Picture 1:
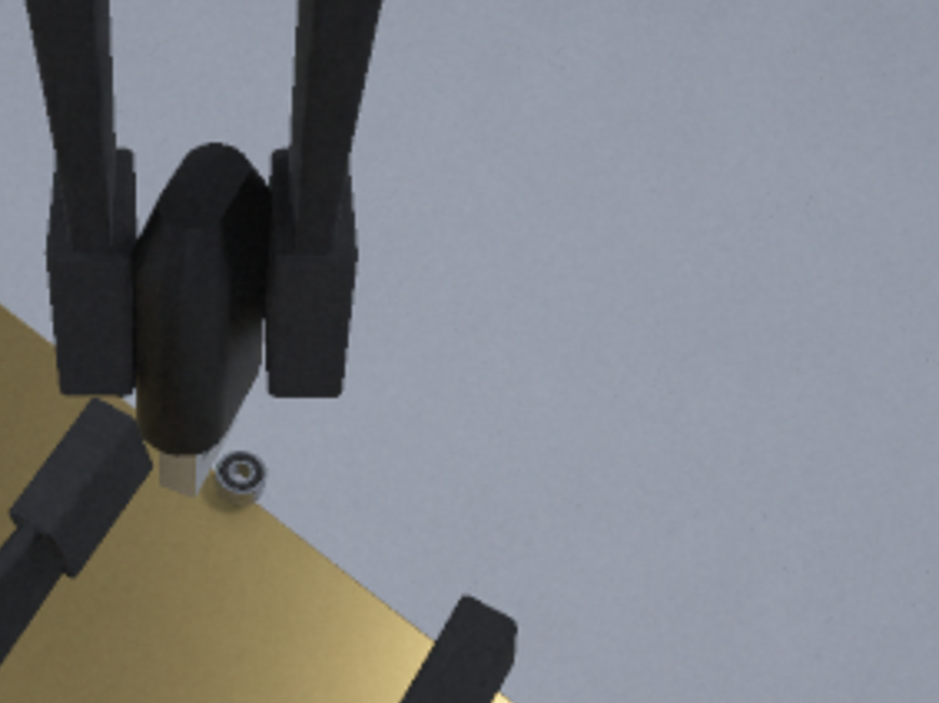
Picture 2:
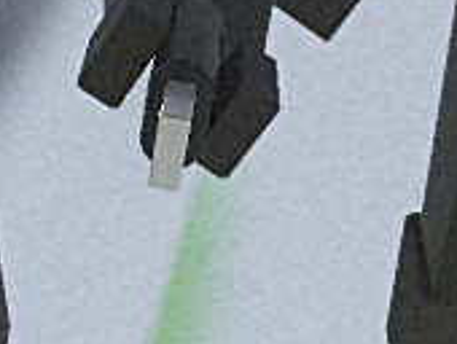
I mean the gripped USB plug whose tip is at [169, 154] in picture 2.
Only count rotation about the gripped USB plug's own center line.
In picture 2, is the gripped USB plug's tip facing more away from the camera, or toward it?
Toward
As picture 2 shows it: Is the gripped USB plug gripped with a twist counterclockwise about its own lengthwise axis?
Yes
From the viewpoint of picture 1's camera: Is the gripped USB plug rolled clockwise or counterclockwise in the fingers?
Clockwise
